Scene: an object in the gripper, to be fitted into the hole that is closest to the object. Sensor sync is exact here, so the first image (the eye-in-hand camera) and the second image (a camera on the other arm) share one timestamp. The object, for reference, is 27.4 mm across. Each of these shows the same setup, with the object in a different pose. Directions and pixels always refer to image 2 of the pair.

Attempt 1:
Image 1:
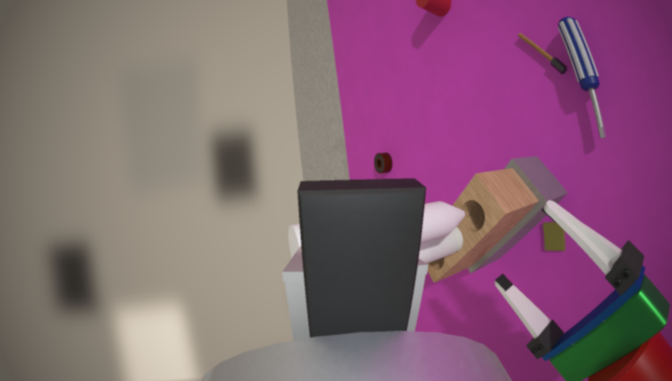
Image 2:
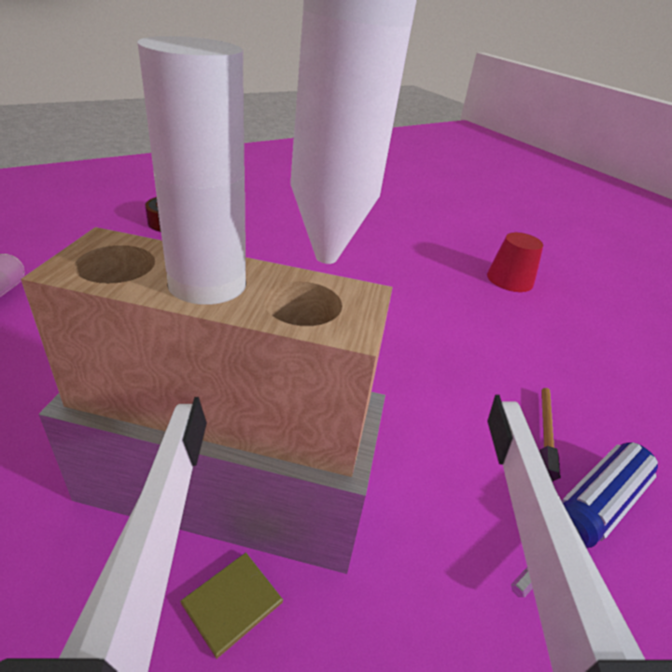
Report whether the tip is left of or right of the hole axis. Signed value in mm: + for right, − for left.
+6.5
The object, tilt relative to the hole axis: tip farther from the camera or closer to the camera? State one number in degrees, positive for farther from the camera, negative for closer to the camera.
-1
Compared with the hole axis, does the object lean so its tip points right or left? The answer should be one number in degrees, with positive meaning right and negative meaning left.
-1
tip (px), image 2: x=326, y=258
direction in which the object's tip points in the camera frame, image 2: [-0.13, 0.79, 0.60]

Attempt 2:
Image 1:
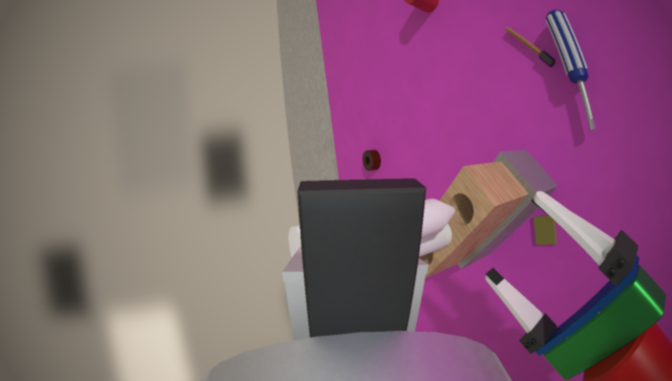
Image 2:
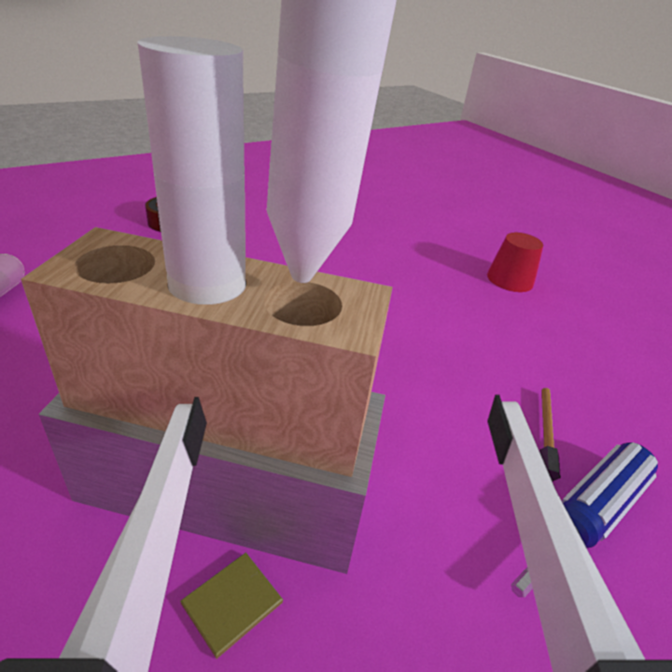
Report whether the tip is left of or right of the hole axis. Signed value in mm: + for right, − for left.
-1.3
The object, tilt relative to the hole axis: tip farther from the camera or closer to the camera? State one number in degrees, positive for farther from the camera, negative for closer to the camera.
+3
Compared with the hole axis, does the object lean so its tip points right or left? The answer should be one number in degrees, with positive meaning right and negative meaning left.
-3
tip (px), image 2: x=301, y=277
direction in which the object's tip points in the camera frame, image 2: [-0.16, 0.74, 0.65]

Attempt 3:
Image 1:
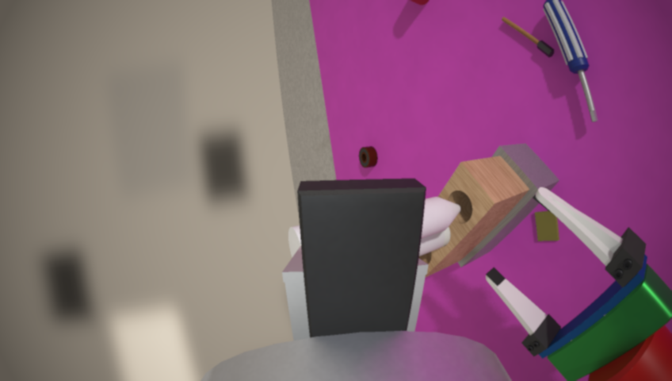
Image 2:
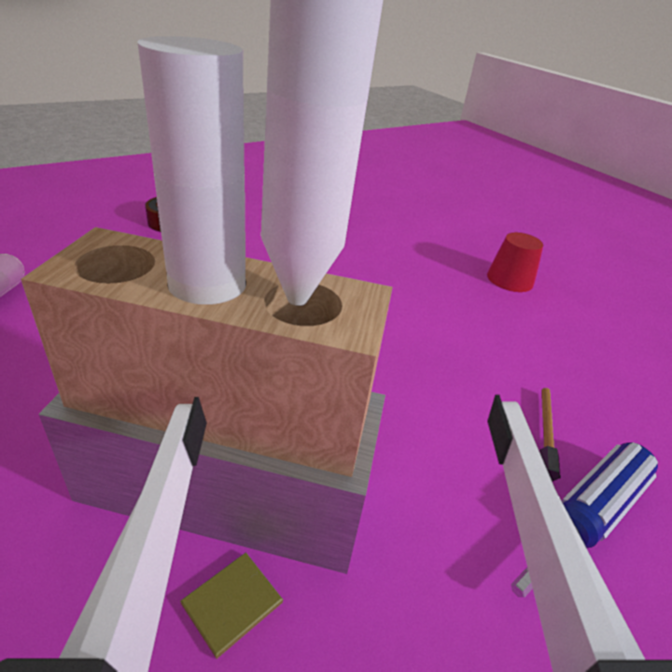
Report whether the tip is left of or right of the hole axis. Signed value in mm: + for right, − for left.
-2.3
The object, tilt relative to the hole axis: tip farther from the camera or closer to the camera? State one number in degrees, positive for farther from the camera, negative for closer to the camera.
0
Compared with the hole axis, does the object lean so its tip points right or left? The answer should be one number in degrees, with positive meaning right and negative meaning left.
-2
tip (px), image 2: x=297, y=299
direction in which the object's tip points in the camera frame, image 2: [-0.13, 0.78, 0.61]

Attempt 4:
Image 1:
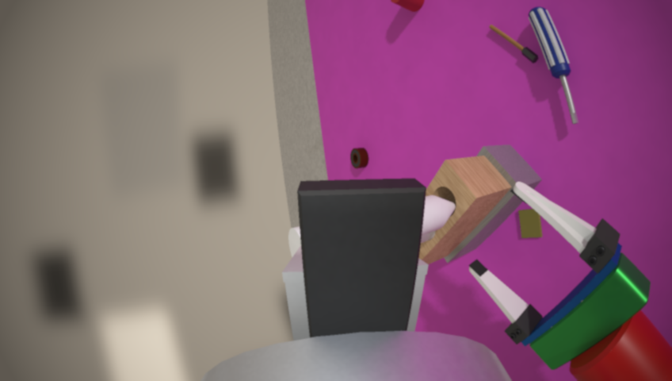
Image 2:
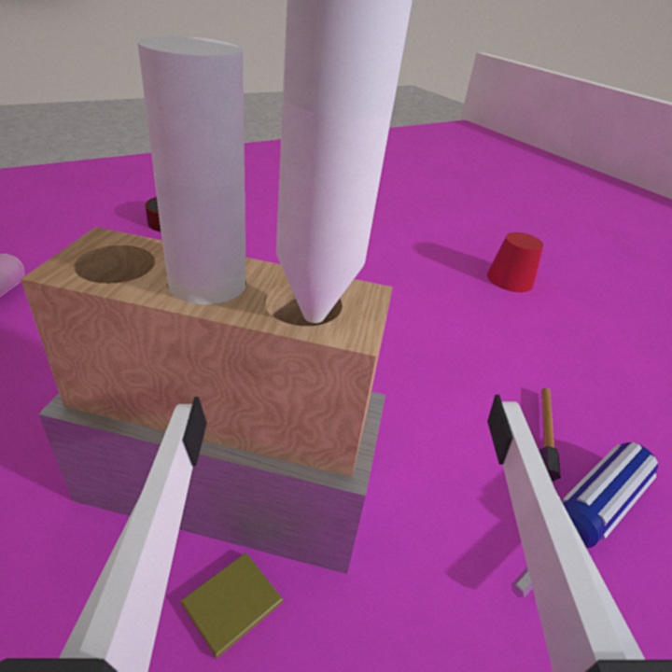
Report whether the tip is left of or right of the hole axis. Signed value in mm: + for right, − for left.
+4.0
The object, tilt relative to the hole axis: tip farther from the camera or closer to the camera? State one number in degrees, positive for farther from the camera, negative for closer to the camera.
+2
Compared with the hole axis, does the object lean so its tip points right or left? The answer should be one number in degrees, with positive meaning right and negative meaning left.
-1
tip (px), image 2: x=314, y=316
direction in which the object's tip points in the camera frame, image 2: [-0.12, 0.76, 0.64]

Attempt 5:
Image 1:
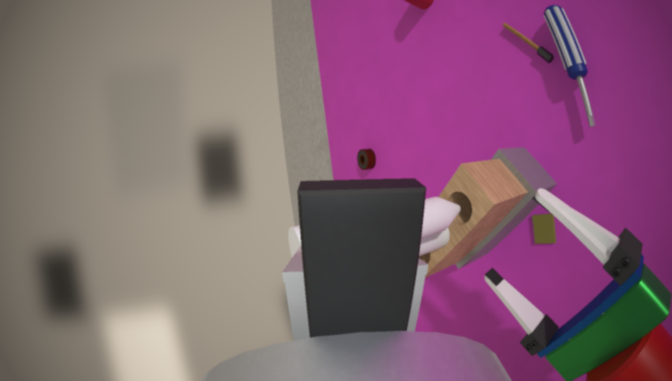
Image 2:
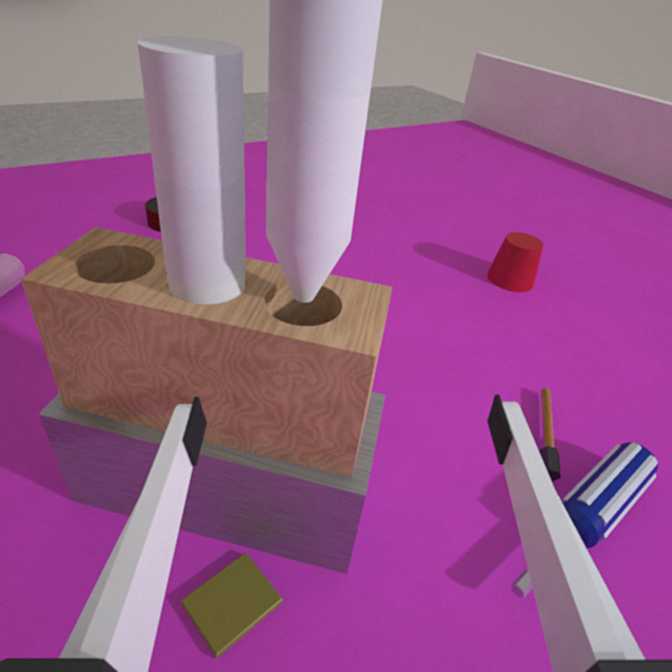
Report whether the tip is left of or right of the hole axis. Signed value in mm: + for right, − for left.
0.0
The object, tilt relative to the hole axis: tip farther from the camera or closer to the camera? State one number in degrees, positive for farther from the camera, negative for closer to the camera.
0
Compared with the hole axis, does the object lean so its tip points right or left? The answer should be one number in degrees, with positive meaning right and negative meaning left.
0
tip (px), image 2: x=303, y=297
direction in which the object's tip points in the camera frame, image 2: [-0.10, 0.78, 0.61]
